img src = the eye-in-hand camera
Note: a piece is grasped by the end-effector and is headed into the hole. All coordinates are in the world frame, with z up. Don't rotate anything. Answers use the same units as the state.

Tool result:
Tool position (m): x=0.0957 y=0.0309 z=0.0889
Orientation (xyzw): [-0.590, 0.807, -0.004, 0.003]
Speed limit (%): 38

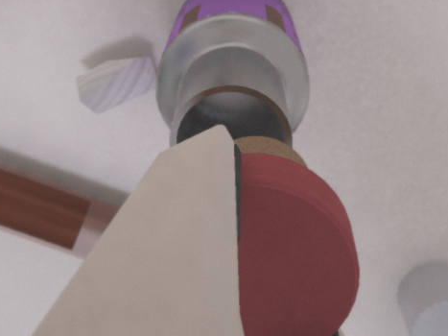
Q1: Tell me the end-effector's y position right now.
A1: 0.0309
